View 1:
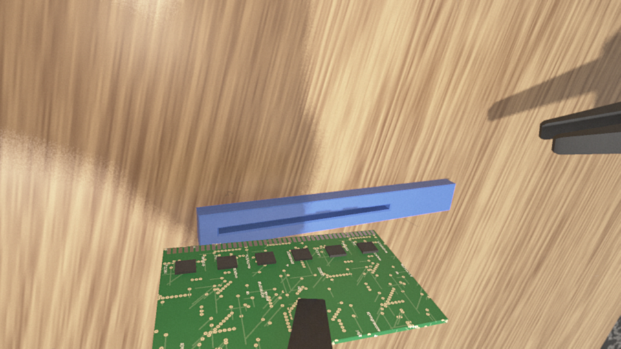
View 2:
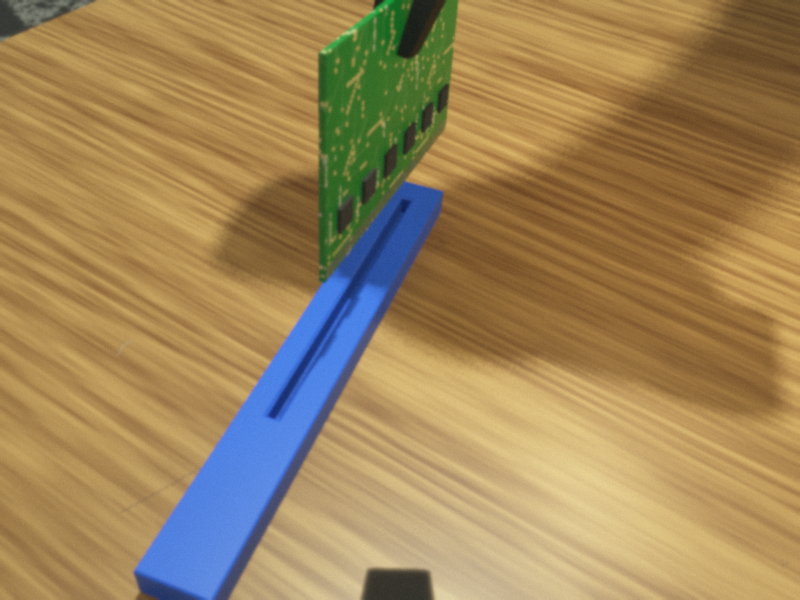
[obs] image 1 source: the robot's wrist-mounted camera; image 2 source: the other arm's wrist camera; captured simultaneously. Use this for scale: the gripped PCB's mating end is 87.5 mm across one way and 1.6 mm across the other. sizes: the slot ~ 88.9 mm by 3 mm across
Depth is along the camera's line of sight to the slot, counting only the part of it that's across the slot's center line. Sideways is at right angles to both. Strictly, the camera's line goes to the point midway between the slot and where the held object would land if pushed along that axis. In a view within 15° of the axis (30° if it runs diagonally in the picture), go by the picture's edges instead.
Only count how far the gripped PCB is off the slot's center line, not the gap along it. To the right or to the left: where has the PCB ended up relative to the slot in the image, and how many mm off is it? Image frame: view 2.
To the right, 10.1 mm
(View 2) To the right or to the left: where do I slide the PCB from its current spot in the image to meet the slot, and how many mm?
To the left, 10.1 mm
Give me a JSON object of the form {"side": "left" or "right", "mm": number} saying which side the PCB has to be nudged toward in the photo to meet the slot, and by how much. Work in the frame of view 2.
{"side": "left", "mm": 10.1}
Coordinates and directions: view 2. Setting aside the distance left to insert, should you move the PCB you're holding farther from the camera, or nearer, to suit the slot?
Nearer
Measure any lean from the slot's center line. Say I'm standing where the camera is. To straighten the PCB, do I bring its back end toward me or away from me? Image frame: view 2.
Toward
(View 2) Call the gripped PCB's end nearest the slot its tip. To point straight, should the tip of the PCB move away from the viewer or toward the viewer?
away
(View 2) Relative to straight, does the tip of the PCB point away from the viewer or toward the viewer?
toward
